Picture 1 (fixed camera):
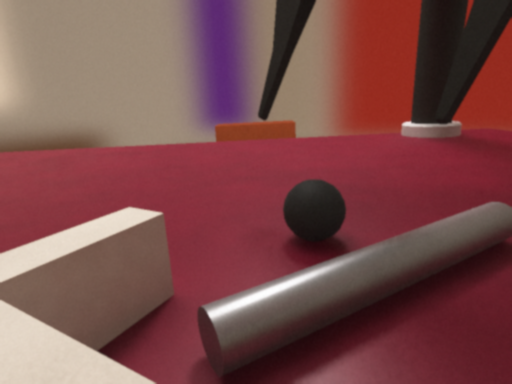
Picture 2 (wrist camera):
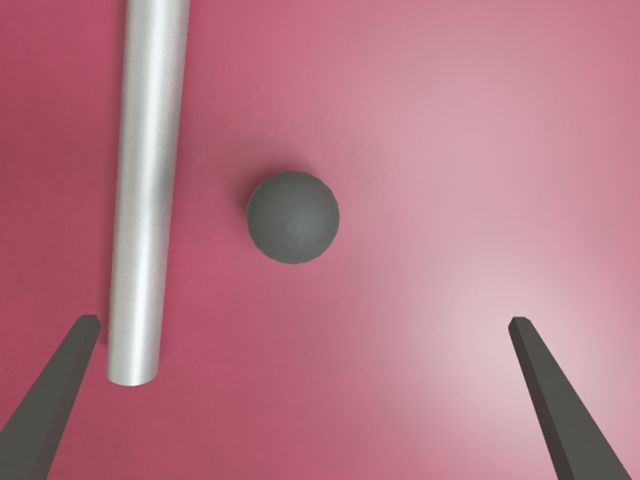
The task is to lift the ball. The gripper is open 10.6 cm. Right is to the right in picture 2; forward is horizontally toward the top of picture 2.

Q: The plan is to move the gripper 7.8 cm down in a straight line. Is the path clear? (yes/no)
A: no
